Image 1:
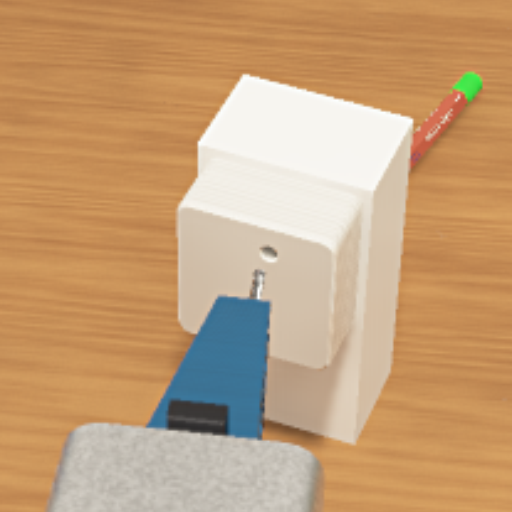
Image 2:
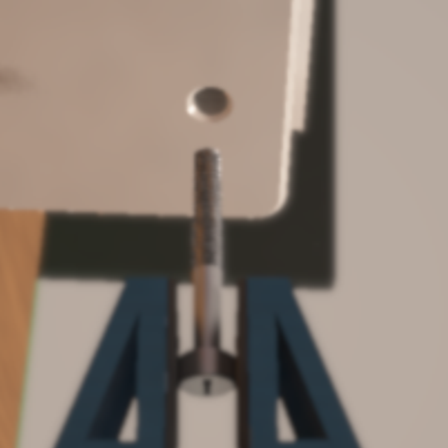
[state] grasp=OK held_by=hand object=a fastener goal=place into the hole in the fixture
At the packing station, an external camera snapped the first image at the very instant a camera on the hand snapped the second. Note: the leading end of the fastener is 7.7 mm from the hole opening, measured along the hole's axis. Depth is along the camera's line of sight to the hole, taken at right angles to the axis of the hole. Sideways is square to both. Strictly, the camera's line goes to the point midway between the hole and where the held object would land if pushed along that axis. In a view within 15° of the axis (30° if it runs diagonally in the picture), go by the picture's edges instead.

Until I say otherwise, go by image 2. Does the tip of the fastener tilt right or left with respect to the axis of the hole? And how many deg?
3° left
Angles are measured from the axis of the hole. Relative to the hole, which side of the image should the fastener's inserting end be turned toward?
Right
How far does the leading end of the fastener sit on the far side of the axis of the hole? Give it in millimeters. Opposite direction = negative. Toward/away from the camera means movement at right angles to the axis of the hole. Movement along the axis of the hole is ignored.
1
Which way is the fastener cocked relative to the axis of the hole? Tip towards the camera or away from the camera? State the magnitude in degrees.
14° towards
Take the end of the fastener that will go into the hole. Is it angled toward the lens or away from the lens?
Toward the lens
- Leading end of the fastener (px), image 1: x=259, y=273
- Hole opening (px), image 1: x=268, y=254
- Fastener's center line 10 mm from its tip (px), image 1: x=254, y=298
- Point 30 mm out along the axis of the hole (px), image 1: x=224, y=328
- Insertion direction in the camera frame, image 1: [0.31, -0.68, 0.67]
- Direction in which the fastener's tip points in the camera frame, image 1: [0.07, -0.69, 0.72]
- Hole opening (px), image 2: x=210, y=104
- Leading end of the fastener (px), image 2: x=207, y=154
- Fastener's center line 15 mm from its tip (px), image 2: x=207, y=277
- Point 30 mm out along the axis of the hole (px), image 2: x=195, y=306
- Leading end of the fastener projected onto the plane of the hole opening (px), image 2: x=210, y=108
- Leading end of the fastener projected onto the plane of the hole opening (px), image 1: x=270, y=254
